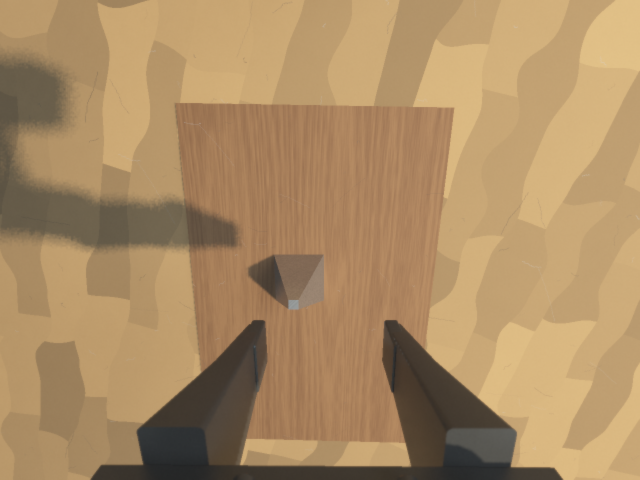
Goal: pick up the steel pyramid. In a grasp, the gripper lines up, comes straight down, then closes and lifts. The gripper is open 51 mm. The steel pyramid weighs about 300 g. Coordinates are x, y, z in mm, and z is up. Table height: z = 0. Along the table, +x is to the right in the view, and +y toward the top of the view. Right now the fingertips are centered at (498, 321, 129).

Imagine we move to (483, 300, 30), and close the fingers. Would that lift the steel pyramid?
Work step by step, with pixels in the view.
Open fingertips: (272, 291) and (337, 290)
Their height above the table: 30 mm
Way in: clear.
The fingers overlap it by 22 mm from their tips.
Width at the pads: 21 mm
Once gripped, the pads press on it about 20° from head-on.
Weight: about 300 g
Center of mass: (297, 284), 1 mm horizontally from the middle of where it's gripped
The pads can hold that.
Answer: Yes.
